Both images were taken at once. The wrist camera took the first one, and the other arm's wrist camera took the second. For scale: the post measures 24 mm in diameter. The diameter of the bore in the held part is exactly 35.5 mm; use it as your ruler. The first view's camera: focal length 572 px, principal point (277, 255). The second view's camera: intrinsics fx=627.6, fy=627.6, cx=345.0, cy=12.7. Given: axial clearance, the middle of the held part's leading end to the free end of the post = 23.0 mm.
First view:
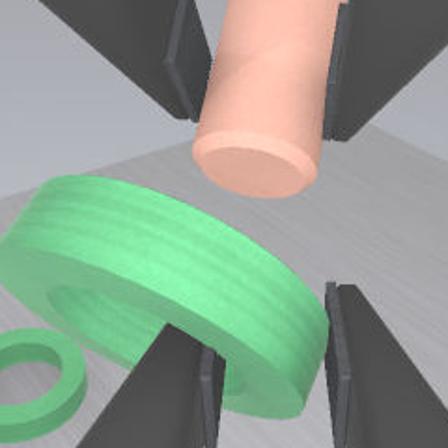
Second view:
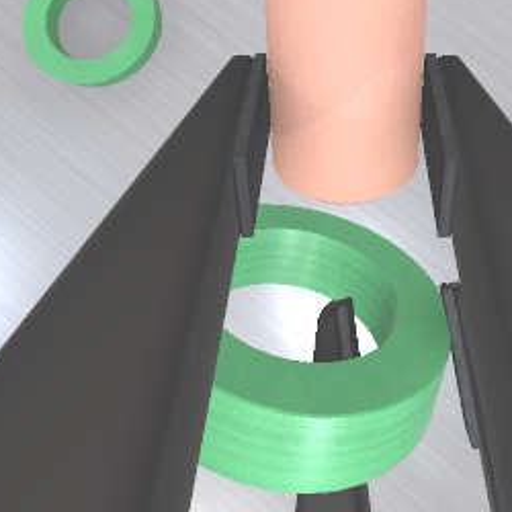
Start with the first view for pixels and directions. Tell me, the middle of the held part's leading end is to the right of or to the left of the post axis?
Left

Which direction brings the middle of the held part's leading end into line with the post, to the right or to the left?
Right

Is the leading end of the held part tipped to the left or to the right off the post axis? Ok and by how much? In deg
14° right

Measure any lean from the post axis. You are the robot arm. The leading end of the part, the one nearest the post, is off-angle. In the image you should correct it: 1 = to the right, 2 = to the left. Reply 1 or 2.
2

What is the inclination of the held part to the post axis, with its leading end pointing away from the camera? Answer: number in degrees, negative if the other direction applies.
7

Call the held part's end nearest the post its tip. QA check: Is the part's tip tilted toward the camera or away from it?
The tip is tilted 7° away from the camera.
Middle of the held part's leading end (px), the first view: (182, 279)
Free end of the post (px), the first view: (252, 174)
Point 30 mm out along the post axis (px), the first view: (220, 329)
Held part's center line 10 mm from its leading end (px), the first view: (154, 330)
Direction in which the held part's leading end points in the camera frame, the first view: [0.38, -0.81, 0.44]
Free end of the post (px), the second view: (345, 166)
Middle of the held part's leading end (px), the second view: (300, 285)
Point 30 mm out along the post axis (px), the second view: (345, 305)
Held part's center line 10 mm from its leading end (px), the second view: (289, 334)
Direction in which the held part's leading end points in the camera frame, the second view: [0.22, -0.96, -0.19]
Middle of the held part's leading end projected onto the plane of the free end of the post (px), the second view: (297, 175)
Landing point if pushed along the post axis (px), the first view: (209, 162)
